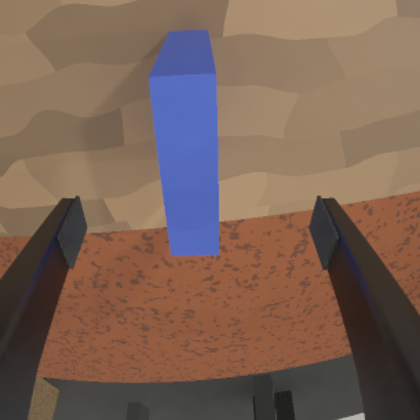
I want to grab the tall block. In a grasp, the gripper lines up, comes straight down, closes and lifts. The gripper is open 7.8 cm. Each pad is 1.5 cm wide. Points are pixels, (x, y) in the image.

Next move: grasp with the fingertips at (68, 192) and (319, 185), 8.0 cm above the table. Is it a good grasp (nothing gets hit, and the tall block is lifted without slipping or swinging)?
No.
